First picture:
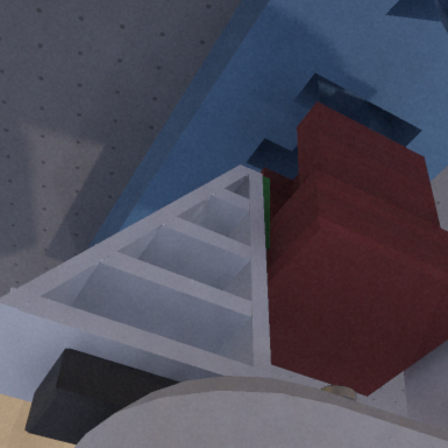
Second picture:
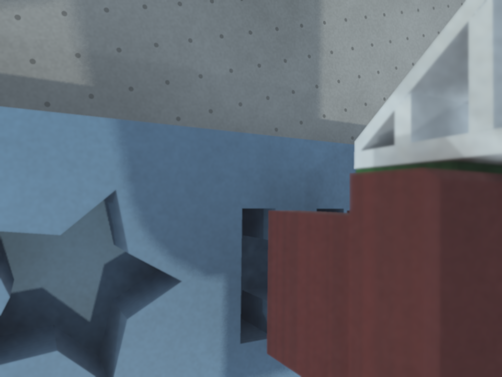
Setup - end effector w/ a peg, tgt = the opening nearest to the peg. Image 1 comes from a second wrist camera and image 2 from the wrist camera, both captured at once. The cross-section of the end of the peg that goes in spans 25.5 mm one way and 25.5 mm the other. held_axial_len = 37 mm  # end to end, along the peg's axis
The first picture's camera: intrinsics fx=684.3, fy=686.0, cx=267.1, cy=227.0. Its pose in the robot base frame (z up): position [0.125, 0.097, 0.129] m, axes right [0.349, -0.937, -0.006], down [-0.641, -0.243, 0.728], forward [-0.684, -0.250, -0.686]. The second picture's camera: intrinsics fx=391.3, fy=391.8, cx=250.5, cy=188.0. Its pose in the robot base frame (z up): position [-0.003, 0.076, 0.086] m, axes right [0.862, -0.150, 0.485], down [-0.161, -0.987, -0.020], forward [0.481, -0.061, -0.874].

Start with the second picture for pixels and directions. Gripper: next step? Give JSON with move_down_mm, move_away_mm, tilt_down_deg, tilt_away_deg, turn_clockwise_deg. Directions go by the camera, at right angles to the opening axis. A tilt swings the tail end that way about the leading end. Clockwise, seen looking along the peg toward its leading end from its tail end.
{"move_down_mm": 0.5, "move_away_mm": -0.2, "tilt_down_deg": 0, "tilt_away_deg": 0, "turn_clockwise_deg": 0}
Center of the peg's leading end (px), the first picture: (333, 172)
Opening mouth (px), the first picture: (332, 146)
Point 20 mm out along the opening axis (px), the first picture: (338, 214)
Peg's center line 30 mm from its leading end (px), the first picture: (344, 291)
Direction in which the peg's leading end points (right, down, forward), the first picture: [0.01, -0.73, 0.69]
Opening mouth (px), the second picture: (296, 270)
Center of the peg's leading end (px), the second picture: (323, 275)
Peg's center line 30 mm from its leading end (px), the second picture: (474, 317)
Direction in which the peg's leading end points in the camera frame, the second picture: [-0.48, 0.02, 0.87]
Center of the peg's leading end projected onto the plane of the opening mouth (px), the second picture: (297, 268)
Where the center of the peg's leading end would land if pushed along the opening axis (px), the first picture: (331, 145)
